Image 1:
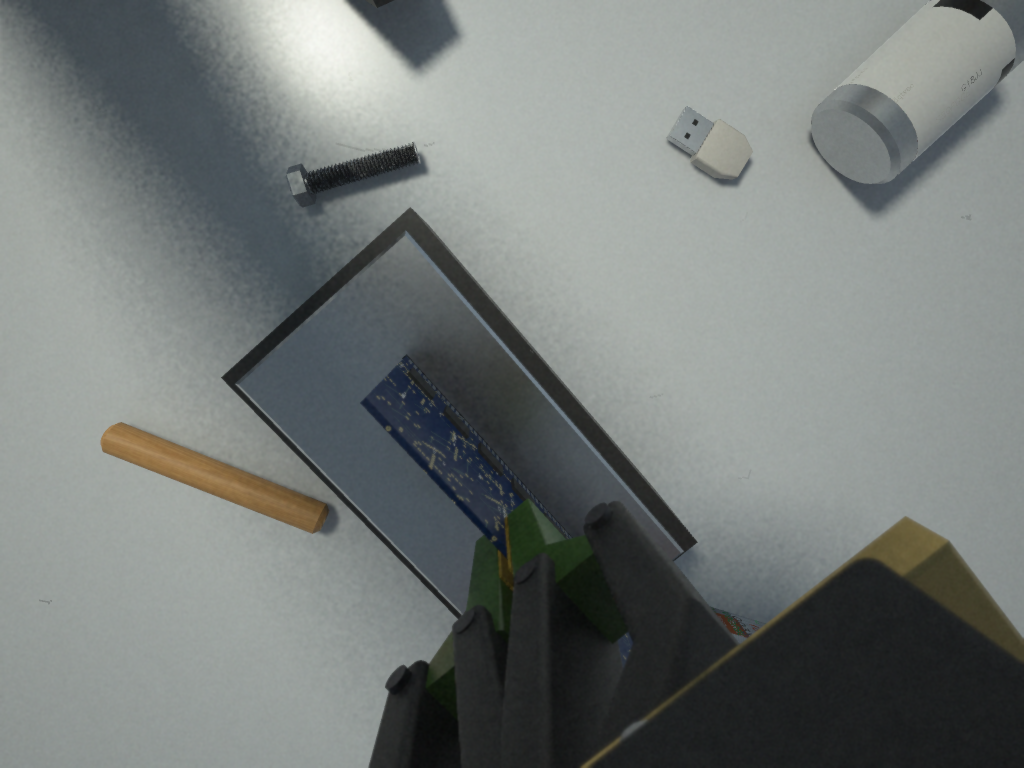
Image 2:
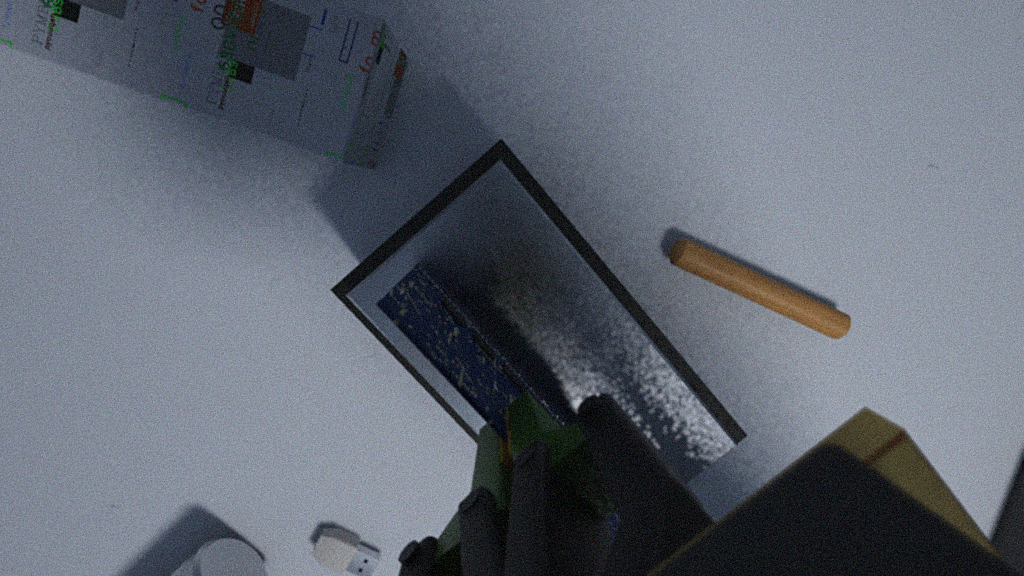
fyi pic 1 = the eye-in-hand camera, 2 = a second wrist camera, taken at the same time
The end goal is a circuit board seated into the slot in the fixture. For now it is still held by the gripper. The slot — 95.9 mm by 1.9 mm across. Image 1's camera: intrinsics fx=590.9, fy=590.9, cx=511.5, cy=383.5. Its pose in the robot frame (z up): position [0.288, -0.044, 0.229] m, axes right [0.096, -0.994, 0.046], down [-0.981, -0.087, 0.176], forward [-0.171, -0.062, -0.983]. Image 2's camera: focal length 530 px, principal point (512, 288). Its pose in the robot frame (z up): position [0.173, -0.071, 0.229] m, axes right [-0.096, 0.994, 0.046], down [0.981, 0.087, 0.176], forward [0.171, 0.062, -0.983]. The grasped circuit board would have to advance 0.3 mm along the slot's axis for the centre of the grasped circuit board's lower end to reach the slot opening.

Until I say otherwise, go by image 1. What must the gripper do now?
It's lined up and straight, so push it straight in.
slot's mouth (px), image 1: (512, 475)
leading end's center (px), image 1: (512, 476)
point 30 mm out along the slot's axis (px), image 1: (517, 514)
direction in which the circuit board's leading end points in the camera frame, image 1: [-0.05, -0.18, 0.98]
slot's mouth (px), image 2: (512, 371)
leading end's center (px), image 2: (512, 371)
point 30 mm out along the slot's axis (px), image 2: (518, 406)
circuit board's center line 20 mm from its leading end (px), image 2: (515, 393)
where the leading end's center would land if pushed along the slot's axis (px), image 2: (512, 371)
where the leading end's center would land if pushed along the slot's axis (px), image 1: (512, 475)
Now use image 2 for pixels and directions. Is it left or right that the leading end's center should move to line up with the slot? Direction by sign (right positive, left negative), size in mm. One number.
0.1
